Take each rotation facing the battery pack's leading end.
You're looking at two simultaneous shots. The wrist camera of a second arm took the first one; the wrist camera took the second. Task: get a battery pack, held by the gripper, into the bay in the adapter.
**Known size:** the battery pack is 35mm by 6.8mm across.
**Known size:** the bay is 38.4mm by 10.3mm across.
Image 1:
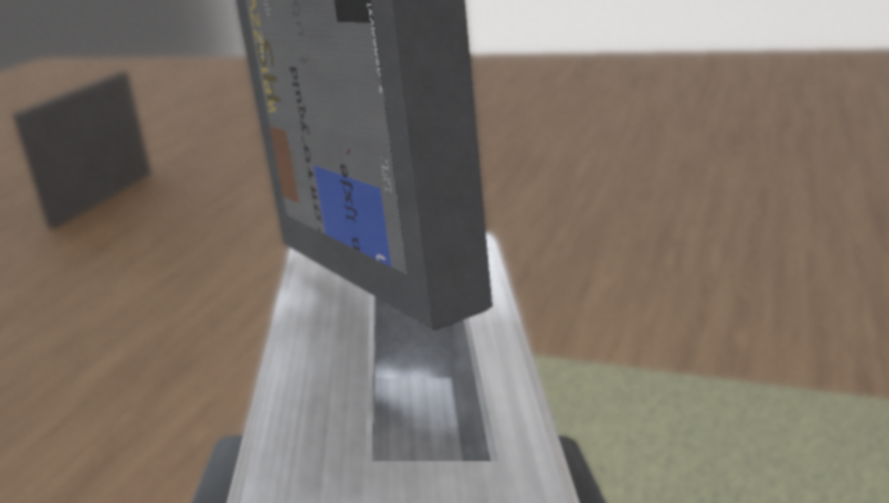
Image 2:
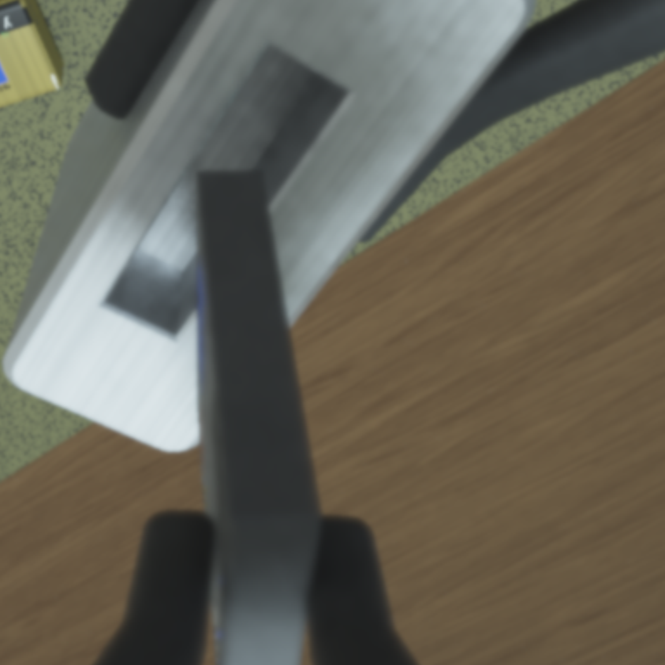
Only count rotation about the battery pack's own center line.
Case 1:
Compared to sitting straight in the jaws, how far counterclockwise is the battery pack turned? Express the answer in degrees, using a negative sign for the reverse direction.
+0.4
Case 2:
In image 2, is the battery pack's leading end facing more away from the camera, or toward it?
Away
